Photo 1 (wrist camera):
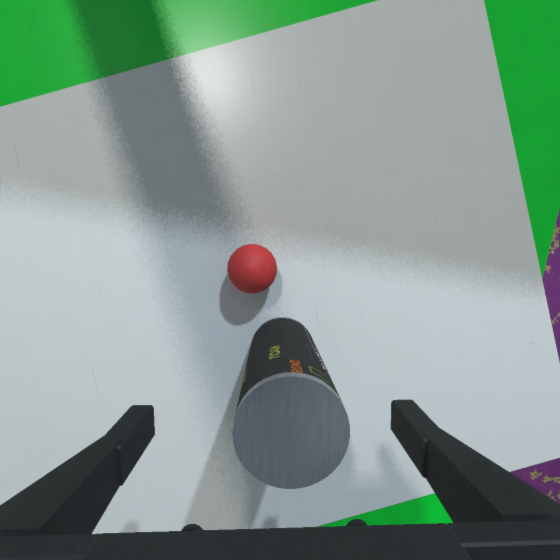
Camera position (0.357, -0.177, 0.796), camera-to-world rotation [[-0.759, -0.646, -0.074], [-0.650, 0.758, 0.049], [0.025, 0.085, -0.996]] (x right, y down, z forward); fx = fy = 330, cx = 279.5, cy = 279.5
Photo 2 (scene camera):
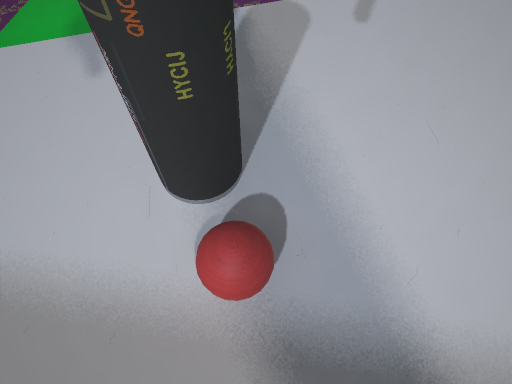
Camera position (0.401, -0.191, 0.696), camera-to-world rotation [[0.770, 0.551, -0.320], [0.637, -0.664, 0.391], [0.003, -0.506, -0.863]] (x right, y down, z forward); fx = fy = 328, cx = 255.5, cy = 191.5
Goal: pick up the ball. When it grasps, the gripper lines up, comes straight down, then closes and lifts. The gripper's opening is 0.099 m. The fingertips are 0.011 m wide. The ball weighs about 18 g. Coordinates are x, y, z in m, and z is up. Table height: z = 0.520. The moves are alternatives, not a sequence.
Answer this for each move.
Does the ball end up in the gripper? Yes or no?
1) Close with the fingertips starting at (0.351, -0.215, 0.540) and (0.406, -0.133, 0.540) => No
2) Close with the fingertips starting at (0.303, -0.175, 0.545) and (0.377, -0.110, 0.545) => No
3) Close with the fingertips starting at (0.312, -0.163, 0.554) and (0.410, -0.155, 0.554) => No
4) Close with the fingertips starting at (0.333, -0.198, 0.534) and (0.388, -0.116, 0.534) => Yes
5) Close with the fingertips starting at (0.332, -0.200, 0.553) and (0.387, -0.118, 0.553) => No
